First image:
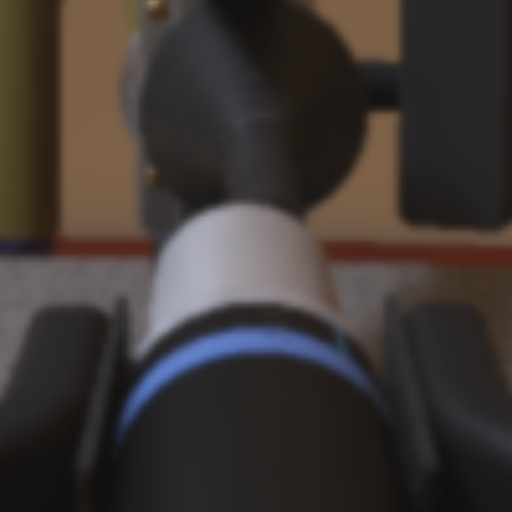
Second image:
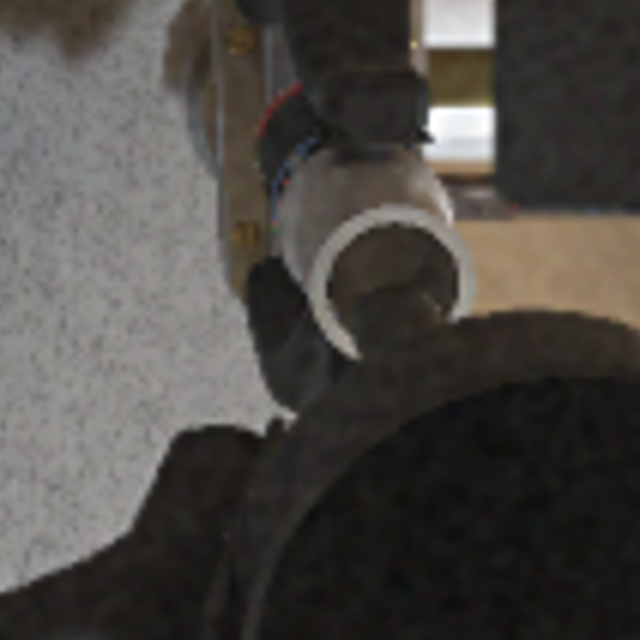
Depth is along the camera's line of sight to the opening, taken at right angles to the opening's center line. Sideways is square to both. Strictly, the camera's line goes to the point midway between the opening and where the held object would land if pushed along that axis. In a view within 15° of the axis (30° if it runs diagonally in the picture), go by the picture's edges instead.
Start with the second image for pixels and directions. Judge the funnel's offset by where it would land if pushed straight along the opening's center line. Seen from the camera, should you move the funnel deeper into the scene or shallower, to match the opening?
Deeper
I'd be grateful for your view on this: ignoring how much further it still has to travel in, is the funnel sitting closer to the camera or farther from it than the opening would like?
closer
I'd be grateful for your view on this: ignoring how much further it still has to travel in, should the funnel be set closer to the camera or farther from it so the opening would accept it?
farther
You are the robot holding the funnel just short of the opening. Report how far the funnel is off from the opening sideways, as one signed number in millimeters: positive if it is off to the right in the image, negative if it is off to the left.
-1.4 mm
